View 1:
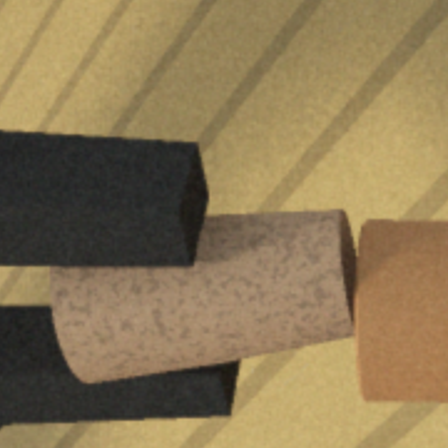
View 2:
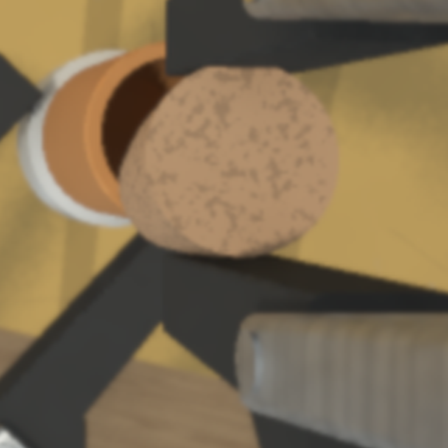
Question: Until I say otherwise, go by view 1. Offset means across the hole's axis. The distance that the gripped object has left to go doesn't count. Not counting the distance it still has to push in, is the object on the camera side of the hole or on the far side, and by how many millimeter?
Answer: On the camera side, 3.9 mm.
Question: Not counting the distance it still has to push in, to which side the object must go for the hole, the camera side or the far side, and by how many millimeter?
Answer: To the far side, 3.9 mm.
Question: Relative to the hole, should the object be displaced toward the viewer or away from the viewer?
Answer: Away from the viewer
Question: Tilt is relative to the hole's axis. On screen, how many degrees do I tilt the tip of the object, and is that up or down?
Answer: 7°, down
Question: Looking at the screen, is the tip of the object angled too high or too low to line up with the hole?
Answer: Too high
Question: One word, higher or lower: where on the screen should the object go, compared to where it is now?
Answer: lower
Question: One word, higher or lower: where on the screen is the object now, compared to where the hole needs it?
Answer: higher
